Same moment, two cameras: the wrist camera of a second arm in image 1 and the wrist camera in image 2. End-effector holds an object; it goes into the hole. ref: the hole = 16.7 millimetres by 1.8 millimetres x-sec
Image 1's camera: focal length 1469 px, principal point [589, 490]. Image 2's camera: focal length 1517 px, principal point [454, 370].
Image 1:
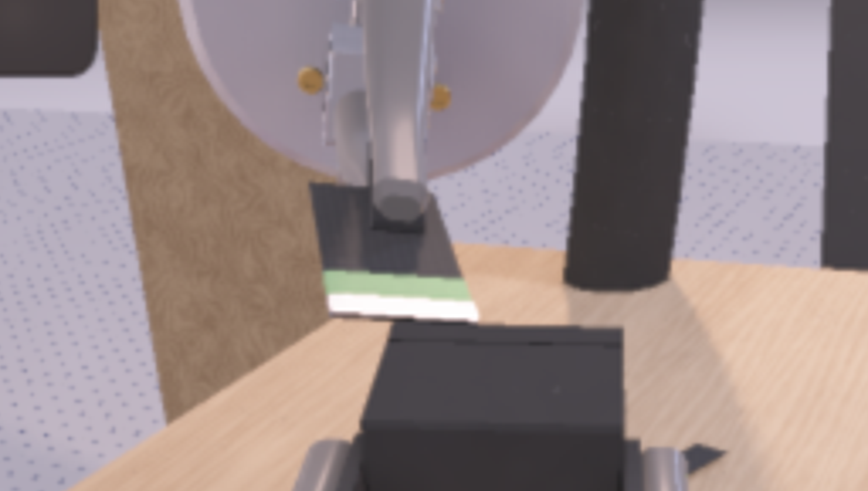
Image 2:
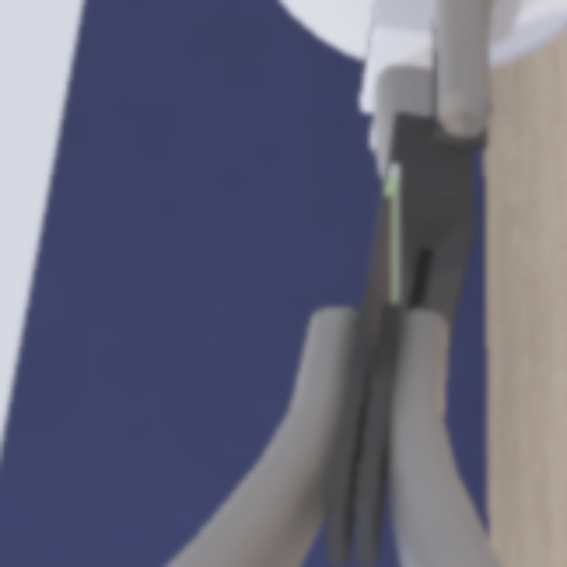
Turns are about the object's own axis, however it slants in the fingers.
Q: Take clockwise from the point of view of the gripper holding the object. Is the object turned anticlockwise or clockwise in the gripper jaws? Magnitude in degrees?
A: 0 deg
